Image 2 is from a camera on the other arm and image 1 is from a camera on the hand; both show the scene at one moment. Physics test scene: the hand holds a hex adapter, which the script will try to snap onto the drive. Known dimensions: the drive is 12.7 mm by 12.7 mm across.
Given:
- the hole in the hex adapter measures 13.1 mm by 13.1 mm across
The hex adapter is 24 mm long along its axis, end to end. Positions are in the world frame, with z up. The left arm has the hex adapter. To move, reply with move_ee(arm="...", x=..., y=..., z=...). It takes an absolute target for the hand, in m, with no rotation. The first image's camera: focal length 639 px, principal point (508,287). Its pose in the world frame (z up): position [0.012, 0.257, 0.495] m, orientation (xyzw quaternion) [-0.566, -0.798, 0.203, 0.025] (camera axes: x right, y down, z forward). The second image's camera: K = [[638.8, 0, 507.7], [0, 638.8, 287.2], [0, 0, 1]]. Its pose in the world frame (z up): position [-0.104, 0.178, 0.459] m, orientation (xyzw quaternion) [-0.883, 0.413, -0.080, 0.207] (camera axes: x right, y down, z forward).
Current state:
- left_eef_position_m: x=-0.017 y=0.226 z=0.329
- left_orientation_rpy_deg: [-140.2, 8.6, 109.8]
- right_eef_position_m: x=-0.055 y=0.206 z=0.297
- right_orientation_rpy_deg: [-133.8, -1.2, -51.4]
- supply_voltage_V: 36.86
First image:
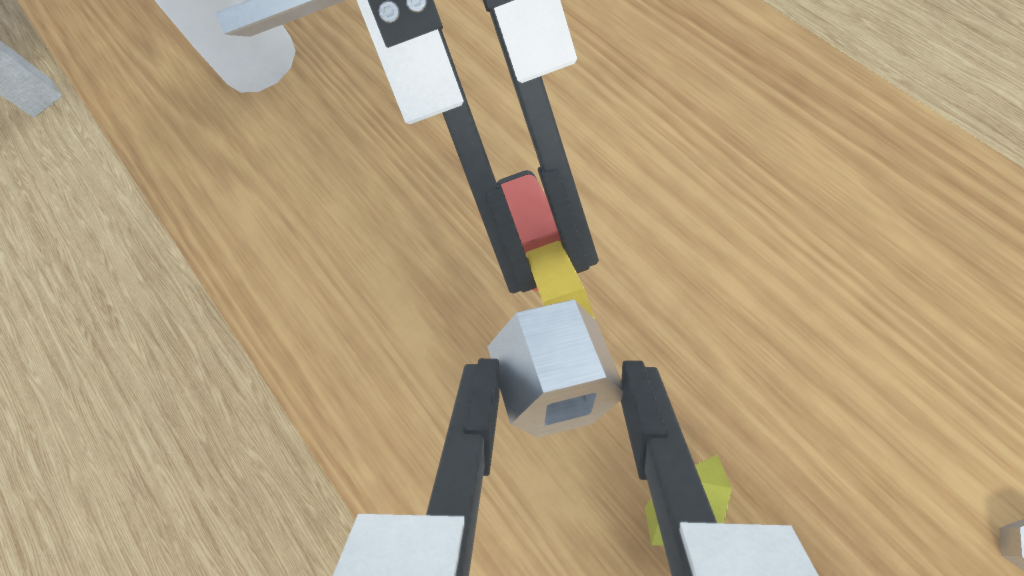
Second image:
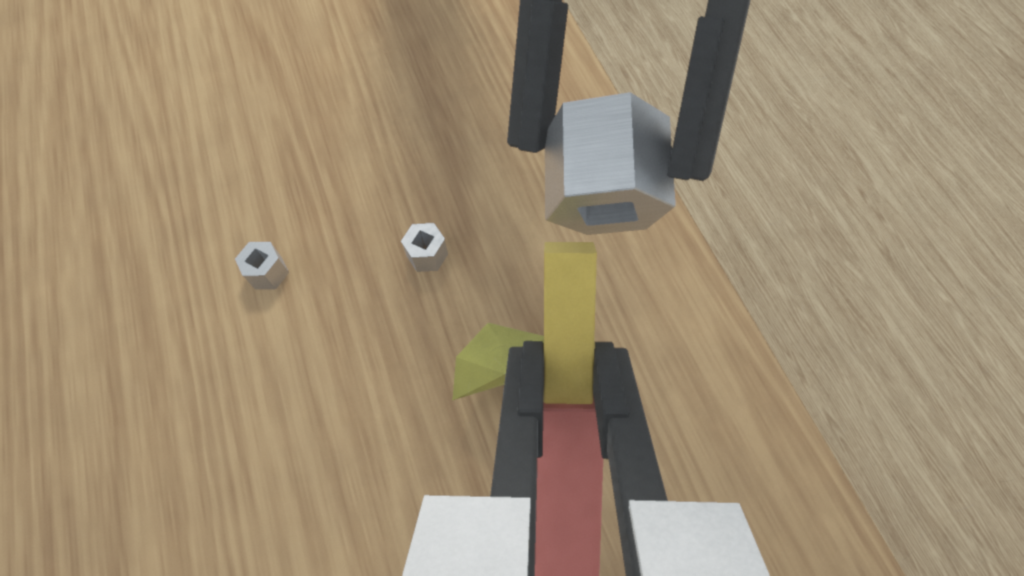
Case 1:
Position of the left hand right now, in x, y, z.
x=-0.017 y=0.226 z=0.329
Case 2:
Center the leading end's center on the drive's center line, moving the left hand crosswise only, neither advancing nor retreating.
move_ee(arm="left", x=-0.022, y=0.234, z=0.328)
